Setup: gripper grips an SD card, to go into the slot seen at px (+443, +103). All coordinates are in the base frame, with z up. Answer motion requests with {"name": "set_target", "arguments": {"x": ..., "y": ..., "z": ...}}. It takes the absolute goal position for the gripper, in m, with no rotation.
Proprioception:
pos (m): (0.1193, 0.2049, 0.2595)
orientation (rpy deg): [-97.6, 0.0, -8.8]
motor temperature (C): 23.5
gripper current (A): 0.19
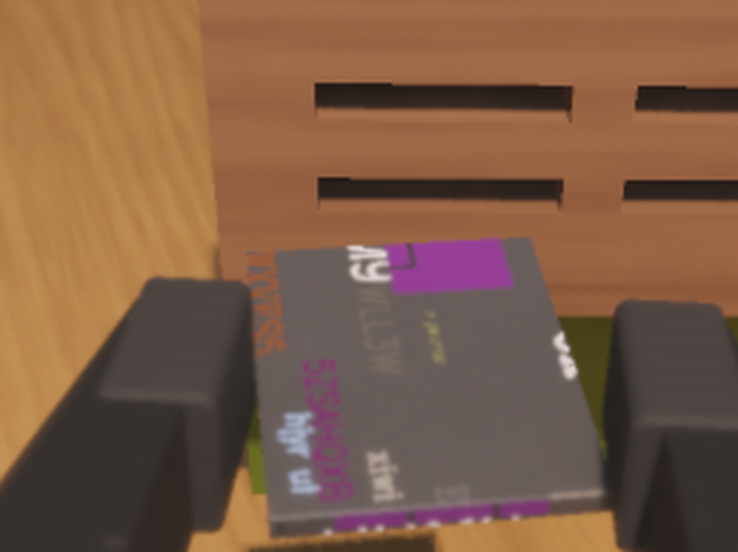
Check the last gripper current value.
0.19 A

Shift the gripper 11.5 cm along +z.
{"name": "set_target", "arguments": {"x": 0.1193, "y": 0.2049, "z": 0.3745}}
